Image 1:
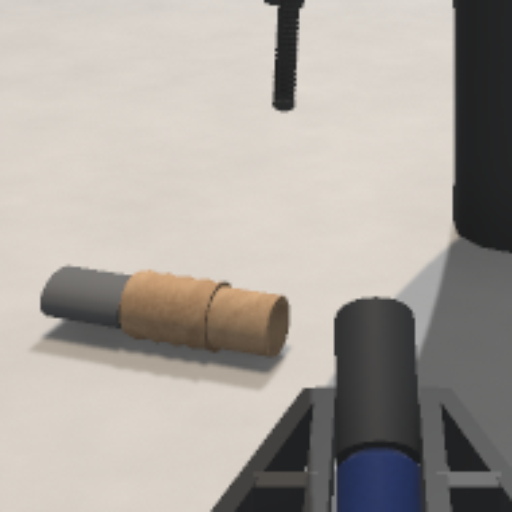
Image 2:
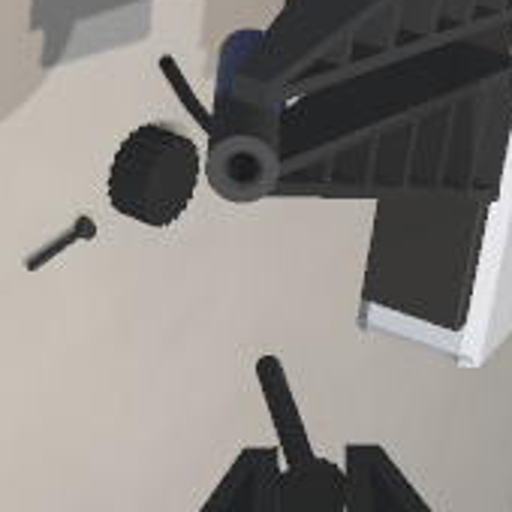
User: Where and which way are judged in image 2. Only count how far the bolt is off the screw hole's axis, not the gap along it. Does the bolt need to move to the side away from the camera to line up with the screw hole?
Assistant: No

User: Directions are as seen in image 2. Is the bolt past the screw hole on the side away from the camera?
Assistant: Yes

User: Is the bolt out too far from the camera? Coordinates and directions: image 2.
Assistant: Yes

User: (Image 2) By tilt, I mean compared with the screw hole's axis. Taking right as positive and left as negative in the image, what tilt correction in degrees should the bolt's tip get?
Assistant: 10.6°

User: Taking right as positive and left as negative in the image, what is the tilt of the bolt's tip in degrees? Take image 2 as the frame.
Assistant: -10.6°

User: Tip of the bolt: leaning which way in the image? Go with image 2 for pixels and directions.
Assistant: Left

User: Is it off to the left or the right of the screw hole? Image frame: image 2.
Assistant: right
